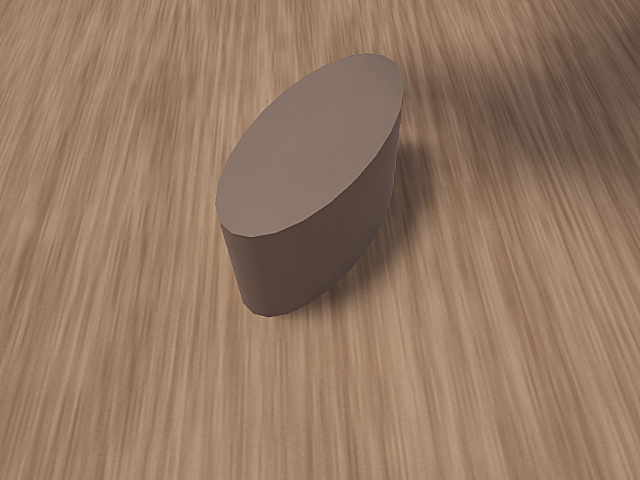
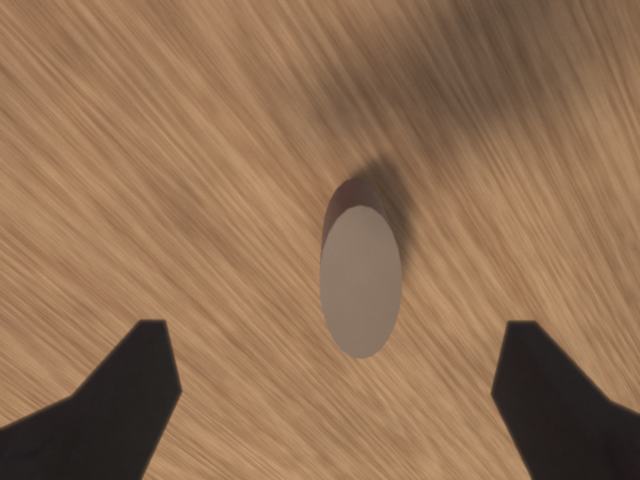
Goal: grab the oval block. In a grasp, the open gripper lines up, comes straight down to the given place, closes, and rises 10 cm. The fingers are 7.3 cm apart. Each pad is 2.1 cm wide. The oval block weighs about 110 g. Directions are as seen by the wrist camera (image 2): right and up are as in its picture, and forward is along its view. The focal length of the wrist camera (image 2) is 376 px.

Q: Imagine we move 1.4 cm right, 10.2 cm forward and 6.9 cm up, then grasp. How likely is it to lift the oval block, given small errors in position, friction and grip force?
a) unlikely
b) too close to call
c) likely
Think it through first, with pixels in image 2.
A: Open fingertips: (280, 156) and (427, 154)
Their height above the table: 1.4 cm
Way in: clear.
Between the pads: nothing. They close 0.5 cm to the side of it.
Answer: a

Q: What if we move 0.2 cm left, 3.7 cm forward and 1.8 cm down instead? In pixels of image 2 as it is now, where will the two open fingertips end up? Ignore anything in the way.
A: (213, 376) and (438, 378)

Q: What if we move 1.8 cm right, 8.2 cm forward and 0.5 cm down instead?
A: (286, 311) and (451, 312)

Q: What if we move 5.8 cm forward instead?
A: (233, 310) and (425, 310)

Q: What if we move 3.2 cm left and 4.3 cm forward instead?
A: (129, 318) and (341, 319)

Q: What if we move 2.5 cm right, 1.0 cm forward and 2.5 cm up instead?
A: (286, 247) and (578, 246)

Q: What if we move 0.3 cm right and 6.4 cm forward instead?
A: (245, 307) and (429, 307)
